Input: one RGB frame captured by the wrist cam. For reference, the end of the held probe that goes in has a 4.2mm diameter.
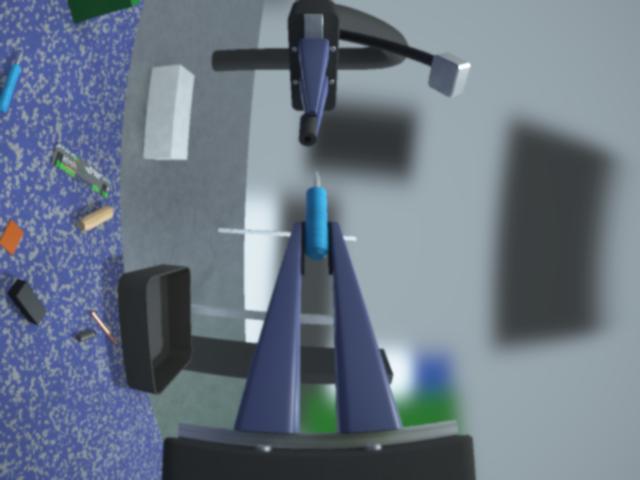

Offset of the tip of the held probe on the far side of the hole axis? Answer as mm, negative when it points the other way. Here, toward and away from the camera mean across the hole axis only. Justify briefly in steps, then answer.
Tip at (315, 170), hole at (307, 139)
Gap along the axis ≈ 22.4 mm
Pushed straight in, it lands at (315, 146)
Its miss has a component of 6.7 px away from the camera
Scale that way ≈ 1.28 px/mm
Offset = 6.7 / 1.28 = 5.2 mm
Answer: 5.2
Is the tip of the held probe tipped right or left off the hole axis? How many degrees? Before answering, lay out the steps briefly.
Tip at (315, 170)
50 mm back along its center line: (316, 244)
If it were straight, that would be at (316, 243)
The difference has a component of 0.4 px right
At about 2.15 px/mm, that's 0.4 / 2.15 = 0.2 mm
Its rear end leans asin(0.2 / 50) = 0° that way
Answer: 0 deg
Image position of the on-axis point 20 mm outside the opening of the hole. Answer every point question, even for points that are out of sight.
(306, 160)
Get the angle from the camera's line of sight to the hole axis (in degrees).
36
